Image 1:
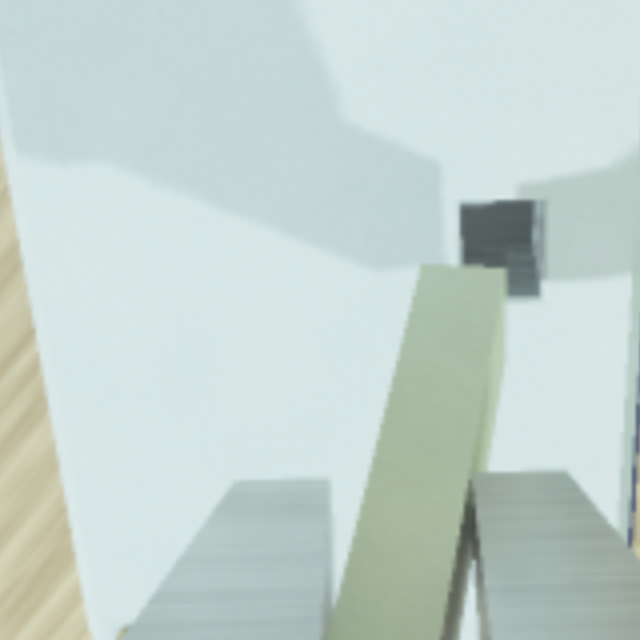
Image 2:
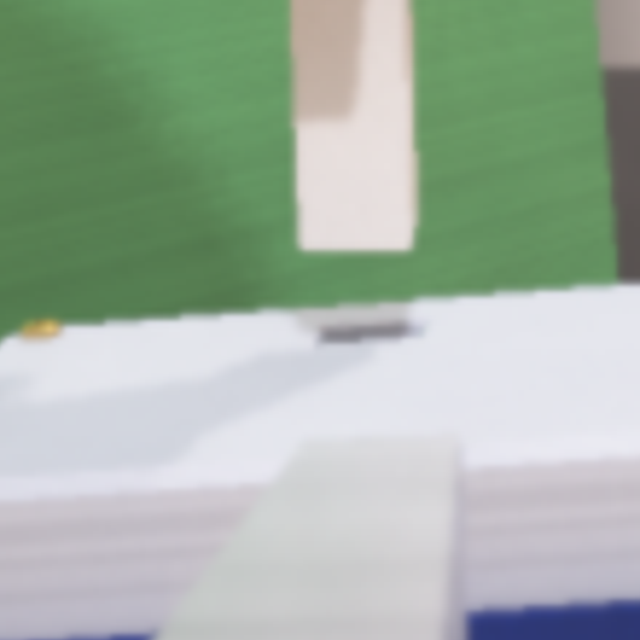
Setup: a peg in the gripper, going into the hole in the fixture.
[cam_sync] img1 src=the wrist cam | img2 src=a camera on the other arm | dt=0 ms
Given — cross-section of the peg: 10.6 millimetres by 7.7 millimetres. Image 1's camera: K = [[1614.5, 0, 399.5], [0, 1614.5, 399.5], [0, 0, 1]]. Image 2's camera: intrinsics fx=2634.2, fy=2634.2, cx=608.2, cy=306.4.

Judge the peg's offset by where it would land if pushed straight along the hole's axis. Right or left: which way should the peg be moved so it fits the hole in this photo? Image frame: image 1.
right
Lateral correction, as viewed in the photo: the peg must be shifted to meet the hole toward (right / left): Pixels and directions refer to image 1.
Right
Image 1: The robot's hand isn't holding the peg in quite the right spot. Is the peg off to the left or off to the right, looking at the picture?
It's off to the left.
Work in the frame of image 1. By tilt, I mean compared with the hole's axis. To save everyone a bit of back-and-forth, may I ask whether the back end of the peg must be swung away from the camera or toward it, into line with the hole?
Toward
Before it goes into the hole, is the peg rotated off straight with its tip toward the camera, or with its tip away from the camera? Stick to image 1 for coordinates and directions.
It's rotated with its tip toward the camera.
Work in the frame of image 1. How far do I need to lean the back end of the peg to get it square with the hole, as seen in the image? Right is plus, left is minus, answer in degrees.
10°
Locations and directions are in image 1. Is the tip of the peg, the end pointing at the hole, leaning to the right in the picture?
Yes
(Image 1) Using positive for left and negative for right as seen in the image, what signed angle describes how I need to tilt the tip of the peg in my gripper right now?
10°
